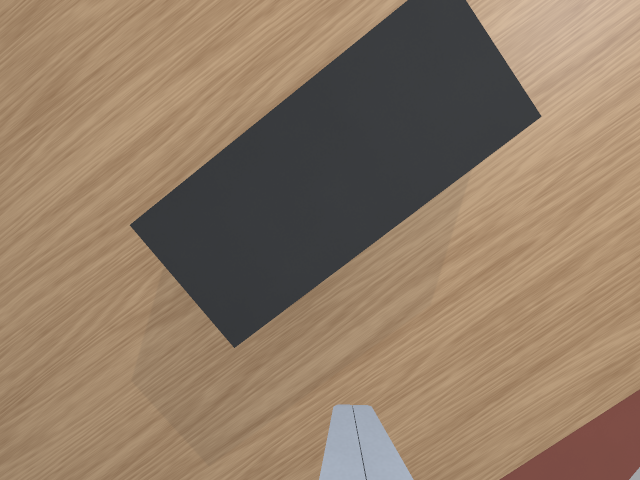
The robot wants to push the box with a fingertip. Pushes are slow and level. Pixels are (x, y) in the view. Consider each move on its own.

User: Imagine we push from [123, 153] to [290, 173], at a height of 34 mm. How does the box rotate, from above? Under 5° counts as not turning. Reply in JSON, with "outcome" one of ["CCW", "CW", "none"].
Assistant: {"outcome": "CCW"}

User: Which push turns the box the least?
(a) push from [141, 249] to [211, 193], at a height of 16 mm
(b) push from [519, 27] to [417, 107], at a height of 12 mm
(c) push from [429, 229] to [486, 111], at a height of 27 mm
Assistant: (b)

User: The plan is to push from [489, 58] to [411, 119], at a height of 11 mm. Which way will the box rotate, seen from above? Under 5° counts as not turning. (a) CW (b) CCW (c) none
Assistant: c
